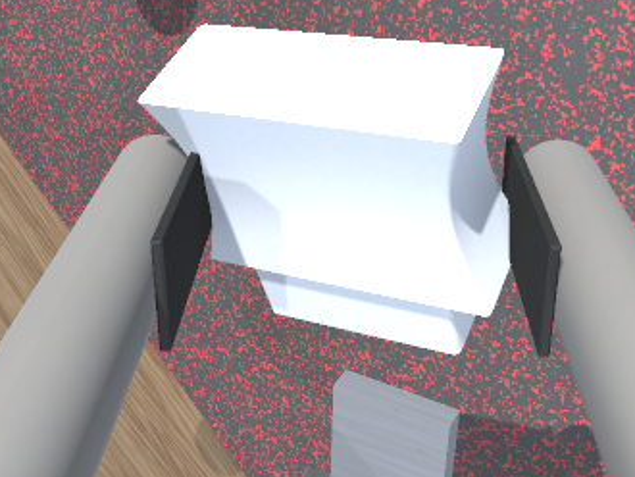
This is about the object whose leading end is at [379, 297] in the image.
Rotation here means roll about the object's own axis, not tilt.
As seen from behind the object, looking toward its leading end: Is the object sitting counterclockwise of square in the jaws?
No

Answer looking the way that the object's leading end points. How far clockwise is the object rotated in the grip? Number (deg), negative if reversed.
23

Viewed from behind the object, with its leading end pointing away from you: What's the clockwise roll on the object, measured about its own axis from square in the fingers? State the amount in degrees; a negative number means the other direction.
23
